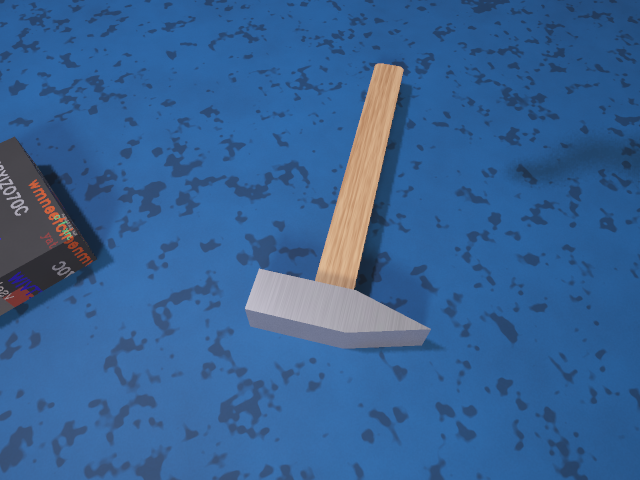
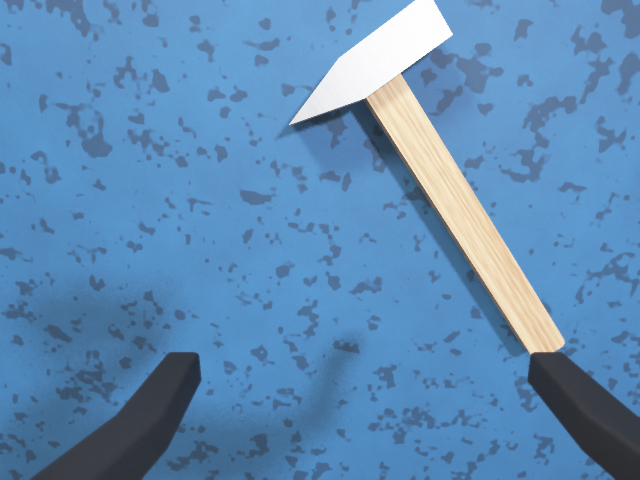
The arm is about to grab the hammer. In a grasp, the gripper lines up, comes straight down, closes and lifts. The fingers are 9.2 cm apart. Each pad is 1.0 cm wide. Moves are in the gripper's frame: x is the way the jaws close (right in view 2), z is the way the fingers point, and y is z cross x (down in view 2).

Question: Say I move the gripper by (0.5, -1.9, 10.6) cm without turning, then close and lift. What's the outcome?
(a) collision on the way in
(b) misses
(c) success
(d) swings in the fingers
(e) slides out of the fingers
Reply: a
